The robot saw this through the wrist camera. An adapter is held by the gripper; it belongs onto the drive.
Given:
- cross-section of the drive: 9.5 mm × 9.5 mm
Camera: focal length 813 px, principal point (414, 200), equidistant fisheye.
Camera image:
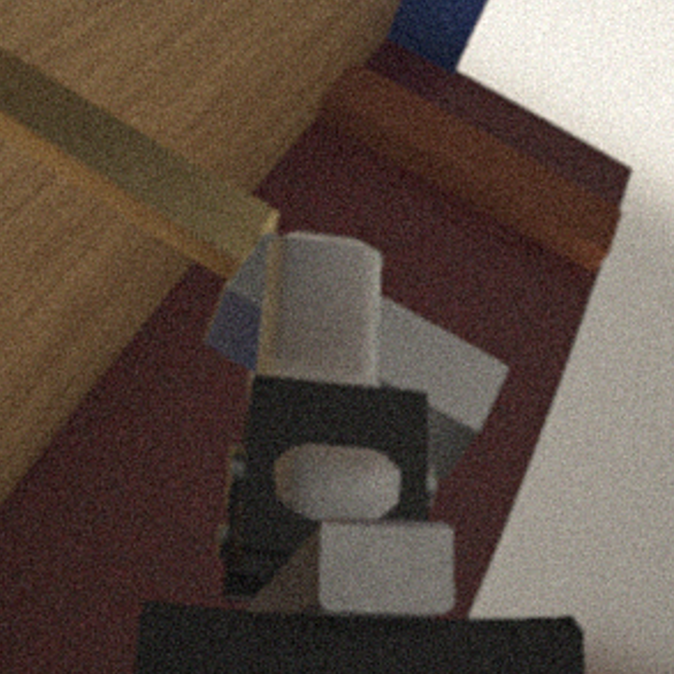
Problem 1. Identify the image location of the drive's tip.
(260, 251)
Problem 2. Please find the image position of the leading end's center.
(240, 286)
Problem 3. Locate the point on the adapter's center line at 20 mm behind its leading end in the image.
(364, 358)
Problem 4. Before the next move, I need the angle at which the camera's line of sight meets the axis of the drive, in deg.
79
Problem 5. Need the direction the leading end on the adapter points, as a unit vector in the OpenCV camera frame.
[-0.87, -0.49, 0.05]
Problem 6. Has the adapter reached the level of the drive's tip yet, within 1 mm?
yes
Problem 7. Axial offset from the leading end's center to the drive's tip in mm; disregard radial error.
0.2 mm
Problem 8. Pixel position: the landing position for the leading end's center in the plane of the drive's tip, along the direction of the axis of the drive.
(240, 285)
